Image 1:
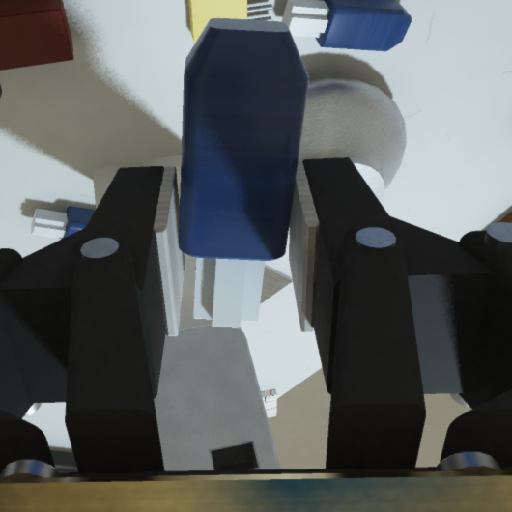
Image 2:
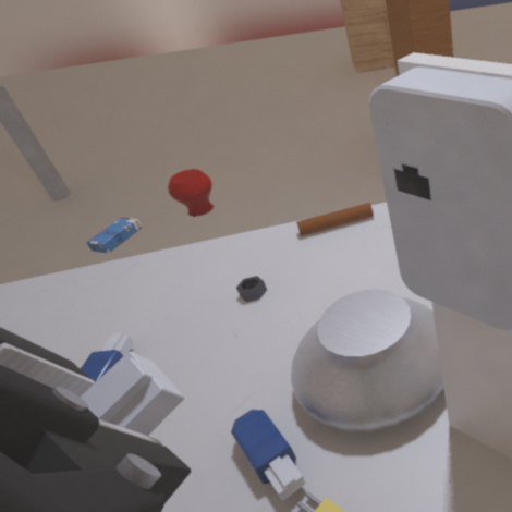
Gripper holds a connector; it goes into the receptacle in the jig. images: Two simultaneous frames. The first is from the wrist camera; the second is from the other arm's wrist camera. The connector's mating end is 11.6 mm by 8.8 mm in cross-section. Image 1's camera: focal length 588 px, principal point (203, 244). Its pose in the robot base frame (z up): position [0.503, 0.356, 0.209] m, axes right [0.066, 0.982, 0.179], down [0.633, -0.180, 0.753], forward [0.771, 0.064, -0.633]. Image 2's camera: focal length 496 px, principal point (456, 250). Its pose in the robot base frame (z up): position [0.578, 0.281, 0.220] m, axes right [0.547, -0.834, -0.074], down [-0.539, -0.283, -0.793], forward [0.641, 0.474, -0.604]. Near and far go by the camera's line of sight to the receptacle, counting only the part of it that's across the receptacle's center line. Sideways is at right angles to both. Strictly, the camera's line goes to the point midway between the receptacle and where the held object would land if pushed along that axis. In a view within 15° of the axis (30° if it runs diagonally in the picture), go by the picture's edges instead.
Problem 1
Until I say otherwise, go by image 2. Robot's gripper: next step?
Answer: Swing the connector's rear end 8° toward the top of the picture and 20° to the near side, pivoting on its tip. Turn it 11° counterclockwise, as seen from its rear end. Then guide it straight in.
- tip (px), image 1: (225, 309)
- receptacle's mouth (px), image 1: (234, 459)
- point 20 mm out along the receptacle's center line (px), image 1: (232, 432)
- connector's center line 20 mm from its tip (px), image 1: (233, 212)
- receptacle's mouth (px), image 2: (412, 184)
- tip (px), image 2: (157, 374)
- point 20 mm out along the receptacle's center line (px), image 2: (366, 219)
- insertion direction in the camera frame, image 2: [0.55, -0.54, 0.64]
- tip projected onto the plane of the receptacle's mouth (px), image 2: (411, 184)
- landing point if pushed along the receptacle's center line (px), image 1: (235, 458)
